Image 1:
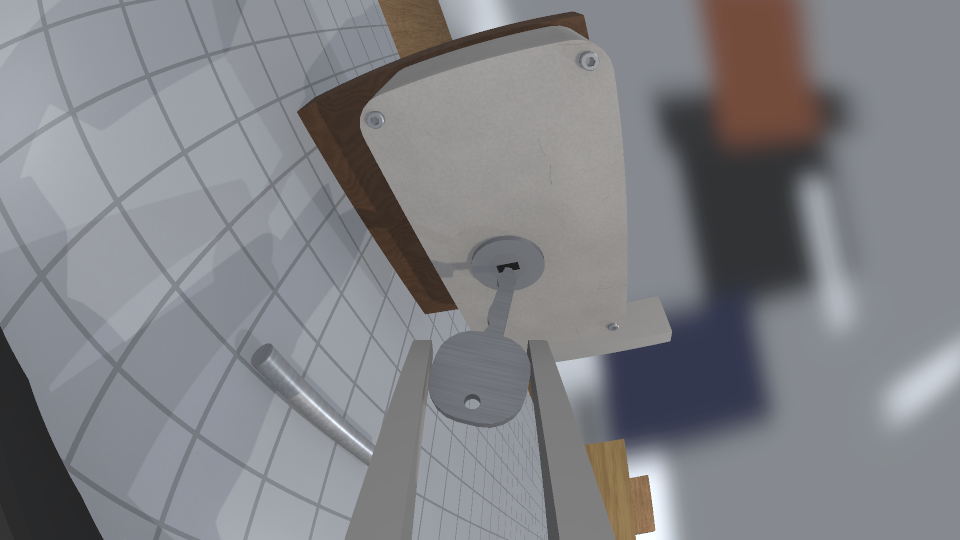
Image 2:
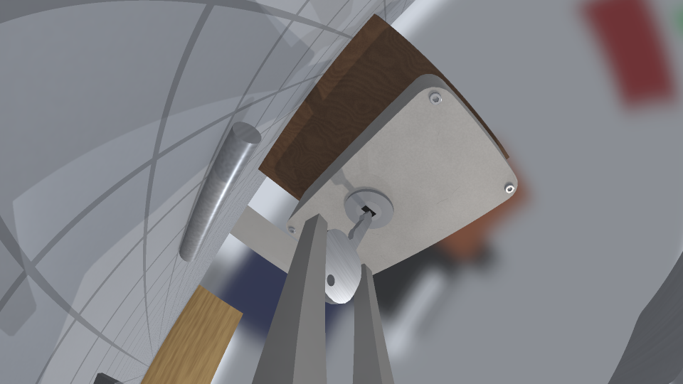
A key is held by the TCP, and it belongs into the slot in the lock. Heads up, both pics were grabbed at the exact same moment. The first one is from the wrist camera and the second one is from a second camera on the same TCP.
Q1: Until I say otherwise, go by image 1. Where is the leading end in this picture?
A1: [508, 270]
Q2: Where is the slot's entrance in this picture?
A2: [508, 267]
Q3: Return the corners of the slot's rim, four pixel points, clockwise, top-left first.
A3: [496, 265], [517, 261], [520, 269], [498, 272]
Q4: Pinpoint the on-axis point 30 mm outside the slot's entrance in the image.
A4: [509, 349]
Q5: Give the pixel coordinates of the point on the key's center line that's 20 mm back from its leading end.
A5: [494, 322]
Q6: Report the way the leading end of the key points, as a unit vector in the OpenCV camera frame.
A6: [0.24, -0.74, 0.63]
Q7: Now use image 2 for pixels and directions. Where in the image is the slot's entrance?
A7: [368, 211]
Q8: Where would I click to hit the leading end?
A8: [368, 213]
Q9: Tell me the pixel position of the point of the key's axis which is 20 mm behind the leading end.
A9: [353, 238]
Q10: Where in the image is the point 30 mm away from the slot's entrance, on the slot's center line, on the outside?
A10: [355, 261]
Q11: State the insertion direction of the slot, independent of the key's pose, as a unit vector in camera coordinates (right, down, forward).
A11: [0.24, -0.59, 0.77]
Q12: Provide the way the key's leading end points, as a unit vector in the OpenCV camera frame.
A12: [0.39, -0.45, 0.80]
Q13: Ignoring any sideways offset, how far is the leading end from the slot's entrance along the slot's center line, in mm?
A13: 1.4 mm
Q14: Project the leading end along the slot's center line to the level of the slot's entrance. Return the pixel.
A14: [368, 211]
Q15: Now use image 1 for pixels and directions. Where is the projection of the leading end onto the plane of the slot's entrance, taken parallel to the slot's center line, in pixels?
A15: [508, 267]
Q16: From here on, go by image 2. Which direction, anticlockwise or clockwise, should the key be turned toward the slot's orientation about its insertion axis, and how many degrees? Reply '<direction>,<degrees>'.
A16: anticlockwise,17
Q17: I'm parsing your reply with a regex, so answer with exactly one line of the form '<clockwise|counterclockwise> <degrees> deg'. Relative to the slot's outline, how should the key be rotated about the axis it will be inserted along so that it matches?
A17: counterclockwise 17 deg
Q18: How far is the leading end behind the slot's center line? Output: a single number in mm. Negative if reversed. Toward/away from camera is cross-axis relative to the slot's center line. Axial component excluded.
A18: 0.0
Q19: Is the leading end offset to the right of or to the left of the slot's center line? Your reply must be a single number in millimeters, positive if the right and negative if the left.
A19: 0.0
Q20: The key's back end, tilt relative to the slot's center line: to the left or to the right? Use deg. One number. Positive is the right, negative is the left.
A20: -10
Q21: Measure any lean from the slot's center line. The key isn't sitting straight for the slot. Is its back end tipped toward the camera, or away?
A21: Toward
